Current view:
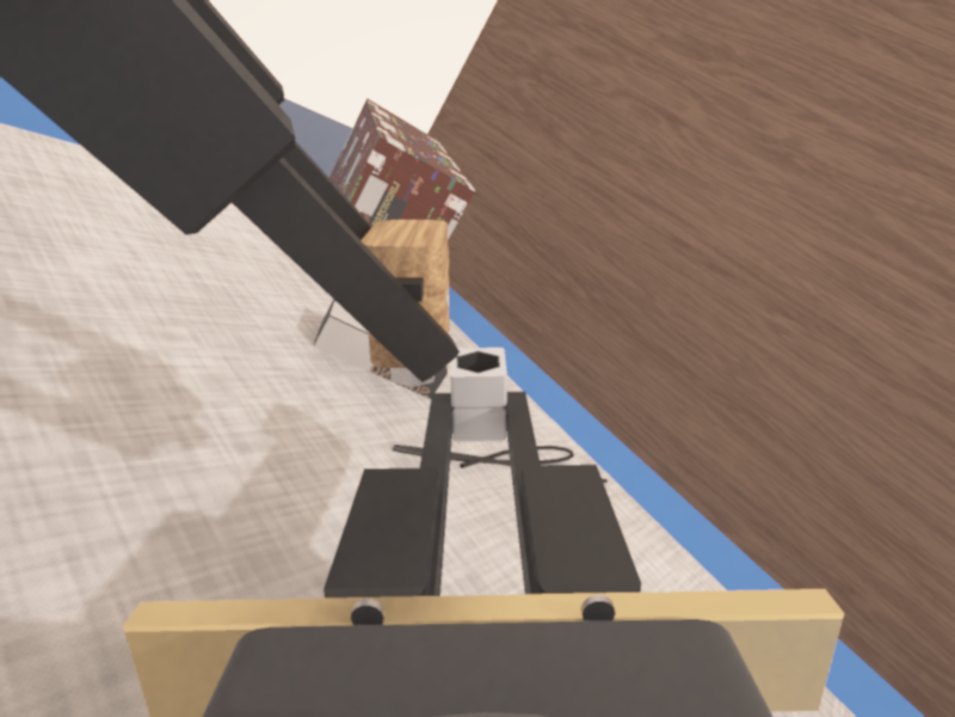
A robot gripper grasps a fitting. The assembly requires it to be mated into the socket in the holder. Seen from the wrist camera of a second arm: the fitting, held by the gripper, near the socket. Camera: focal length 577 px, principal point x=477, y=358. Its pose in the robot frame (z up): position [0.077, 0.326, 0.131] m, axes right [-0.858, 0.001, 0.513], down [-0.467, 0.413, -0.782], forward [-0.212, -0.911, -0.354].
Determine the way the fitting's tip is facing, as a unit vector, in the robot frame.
[-0.51, 0.01, -0.86]
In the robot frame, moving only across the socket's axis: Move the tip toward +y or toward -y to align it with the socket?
-y
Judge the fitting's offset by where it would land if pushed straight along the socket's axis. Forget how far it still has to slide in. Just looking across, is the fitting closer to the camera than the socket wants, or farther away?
closer
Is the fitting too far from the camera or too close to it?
Too close to the camera, by 26.6 mm.
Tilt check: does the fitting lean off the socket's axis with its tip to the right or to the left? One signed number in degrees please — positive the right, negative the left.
-1
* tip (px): x=413, y=377
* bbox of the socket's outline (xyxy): [457, 351, 498, 372]
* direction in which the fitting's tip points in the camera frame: [0.00, 0.92, 0.40]
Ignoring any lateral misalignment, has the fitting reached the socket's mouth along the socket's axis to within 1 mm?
no
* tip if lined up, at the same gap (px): x=477, y=329
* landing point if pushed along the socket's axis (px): x=416, y=412
